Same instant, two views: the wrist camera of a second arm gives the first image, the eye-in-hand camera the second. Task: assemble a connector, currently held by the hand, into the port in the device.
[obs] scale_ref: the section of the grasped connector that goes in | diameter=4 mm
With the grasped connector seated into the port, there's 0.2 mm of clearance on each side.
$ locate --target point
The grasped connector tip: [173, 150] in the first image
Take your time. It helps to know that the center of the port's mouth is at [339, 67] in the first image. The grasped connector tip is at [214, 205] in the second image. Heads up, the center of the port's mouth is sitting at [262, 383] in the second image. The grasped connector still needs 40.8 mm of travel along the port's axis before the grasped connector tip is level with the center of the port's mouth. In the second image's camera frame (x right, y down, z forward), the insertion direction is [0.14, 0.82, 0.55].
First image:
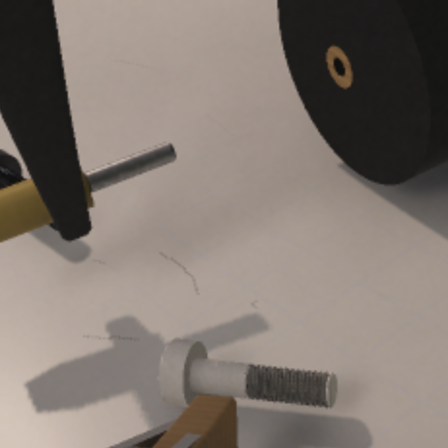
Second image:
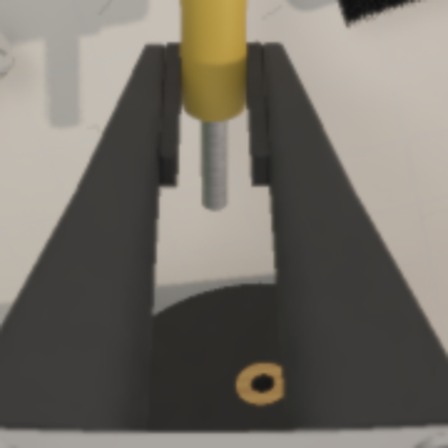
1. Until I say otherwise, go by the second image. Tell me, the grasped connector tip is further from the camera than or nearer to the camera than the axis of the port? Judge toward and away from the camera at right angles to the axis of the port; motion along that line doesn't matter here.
further
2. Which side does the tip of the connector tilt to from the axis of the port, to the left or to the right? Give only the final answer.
left
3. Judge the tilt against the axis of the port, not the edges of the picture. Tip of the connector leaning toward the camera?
Yes
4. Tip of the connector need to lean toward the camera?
No
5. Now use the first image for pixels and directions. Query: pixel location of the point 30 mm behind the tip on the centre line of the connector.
[26, 206]
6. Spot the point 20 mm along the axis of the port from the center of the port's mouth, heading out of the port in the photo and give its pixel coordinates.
[257, 99]
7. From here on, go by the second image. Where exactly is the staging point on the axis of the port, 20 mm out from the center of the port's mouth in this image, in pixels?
[249, 307]
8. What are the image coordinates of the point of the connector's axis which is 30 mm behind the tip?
[213, 29]
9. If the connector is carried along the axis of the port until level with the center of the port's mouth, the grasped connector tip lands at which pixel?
[246, 375]
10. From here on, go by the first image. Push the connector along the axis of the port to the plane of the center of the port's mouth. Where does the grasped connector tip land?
[347, 80]
